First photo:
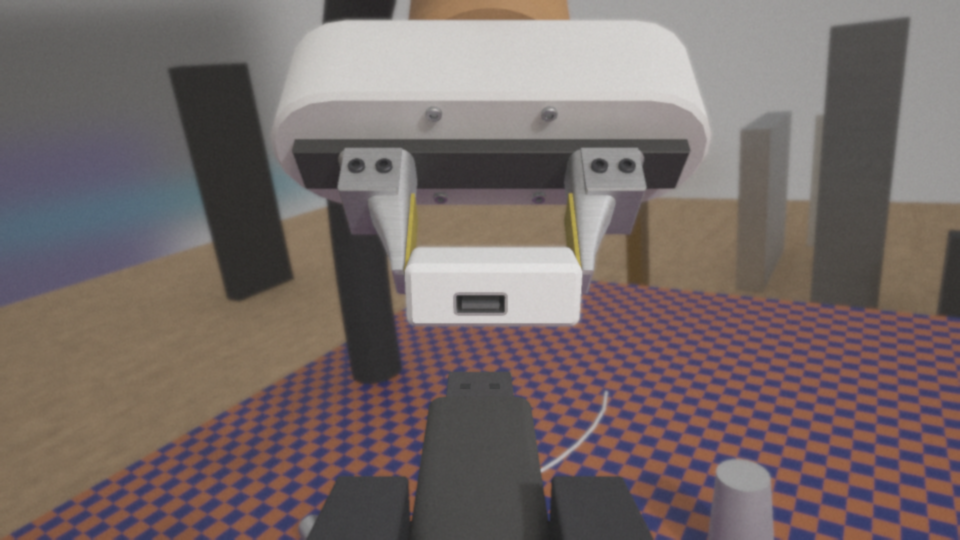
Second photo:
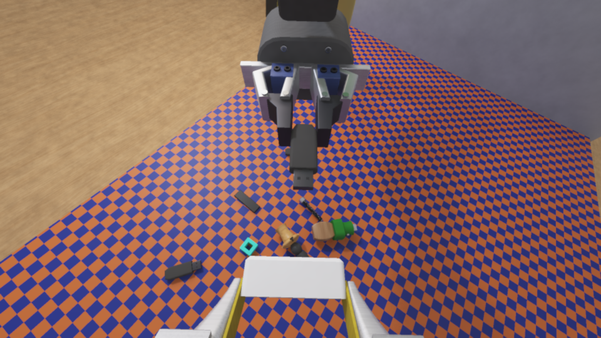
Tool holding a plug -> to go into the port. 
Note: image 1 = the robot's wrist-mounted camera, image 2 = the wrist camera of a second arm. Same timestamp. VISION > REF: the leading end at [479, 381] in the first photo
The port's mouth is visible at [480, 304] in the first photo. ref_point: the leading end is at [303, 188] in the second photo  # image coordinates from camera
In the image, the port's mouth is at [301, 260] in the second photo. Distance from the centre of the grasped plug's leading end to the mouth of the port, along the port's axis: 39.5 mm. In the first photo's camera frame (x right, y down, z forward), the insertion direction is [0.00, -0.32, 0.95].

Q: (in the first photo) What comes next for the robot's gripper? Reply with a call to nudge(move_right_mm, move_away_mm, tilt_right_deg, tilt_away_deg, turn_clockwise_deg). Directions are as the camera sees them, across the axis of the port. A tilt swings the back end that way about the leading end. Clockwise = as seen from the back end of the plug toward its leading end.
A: nudge(0.1, 0.1, 0, 0, 0)

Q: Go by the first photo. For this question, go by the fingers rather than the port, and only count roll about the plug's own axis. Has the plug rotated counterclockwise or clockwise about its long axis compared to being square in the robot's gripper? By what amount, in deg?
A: 0 degrees

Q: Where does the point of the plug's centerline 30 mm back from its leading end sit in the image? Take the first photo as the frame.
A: [479, 486]

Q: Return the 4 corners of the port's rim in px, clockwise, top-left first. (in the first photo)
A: [455, 294], [505, 294], [505, 313], [456, 313]

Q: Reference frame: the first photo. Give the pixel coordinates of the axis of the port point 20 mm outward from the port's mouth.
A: [480, 337]

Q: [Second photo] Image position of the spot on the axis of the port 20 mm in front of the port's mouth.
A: [302, 220]

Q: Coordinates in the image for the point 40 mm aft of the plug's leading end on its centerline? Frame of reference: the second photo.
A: [303, 136]

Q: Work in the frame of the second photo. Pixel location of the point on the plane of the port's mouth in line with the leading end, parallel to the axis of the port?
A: [301, 260]

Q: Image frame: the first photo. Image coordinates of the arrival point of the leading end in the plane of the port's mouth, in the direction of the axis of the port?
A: [480, 303]
